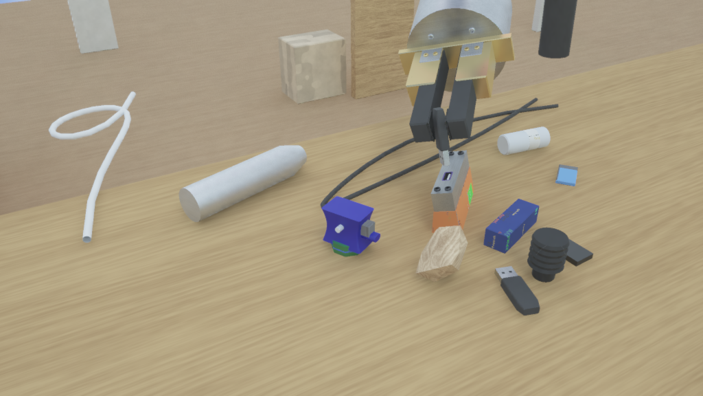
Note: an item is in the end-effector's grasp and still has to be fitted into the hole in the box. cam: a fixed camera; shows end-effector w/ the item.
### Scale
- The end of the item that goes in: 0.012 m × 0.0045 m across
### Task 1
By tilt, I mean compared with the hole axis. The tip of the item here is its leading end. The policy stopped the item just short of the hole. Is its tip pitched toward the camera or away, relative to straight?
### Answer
Its tip is pitched toward the camera.

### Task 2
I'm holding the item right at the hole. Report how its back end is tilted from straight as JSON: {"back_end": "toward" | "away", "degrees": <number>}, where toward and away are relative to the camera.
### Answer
{"back_end": "away", "degrees": 10}

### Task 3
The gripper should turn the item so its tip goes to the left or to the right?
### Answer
So the tip goes to the right.

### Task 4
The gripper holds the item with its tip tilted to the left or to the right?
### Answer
The tip is tilted to the left.

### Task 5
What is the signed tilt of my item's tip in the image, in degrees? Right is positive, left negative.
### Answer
-3°
